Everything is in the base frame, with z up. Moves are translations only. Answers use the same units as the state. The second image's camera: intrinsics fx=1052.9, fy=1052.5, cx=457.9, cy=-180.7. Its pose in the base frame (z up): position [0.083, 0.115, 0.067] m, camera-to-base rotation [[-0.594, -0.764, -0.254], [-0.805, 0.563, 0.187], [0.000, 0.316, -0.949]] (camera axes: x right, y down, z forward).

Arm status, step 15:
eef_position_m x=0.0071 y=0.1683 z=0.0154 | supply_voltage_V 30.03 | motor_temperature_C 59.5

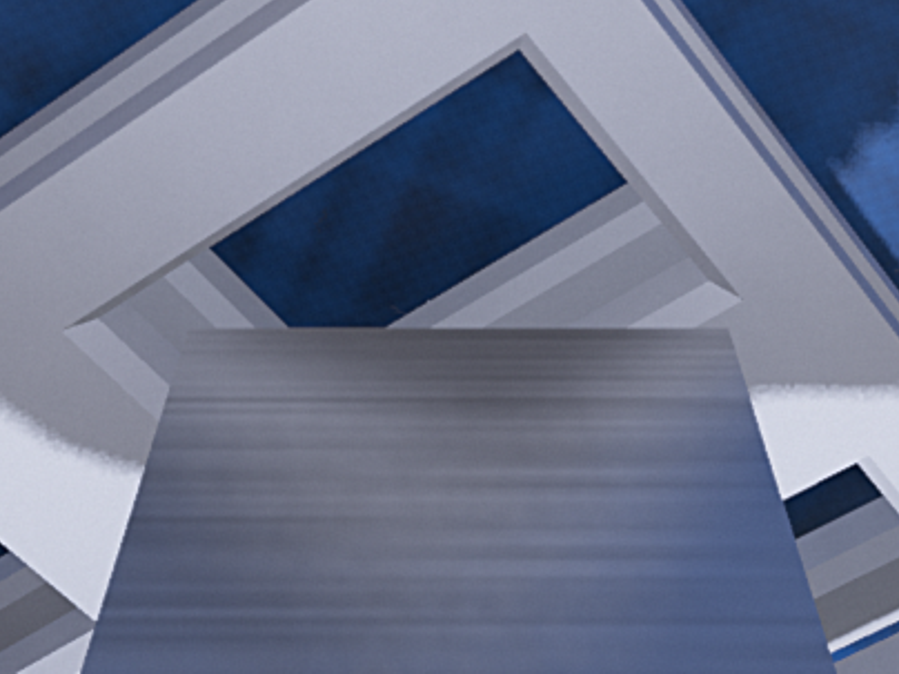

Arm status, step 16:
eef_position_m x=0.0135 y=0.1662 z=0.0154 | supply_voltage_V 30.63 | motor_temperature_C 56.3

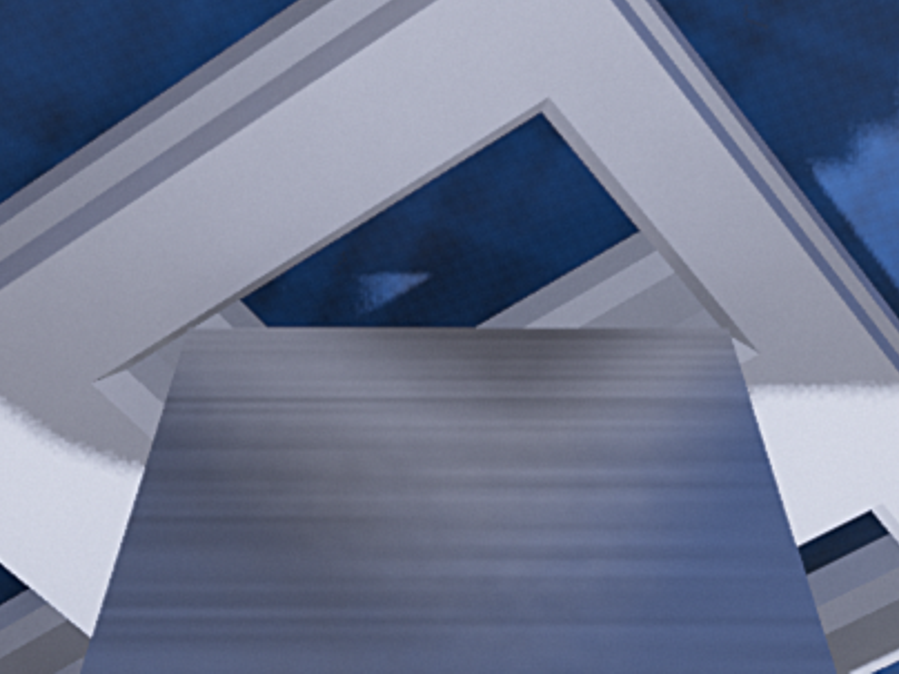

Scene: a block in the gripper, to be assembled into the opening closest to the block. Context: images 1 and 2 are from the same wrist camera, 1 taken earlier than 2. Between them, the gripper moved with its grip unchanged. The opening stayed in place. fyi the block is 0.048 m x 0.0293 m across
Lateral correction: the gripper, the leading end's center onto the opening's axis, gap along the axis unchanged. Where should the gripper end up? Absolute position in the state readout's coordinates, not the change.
x=0.0192 y=0.1662 z=0.0154
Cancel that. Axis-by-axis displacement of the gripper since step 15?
x=0.0064 y=-0.0021 z=0.0000
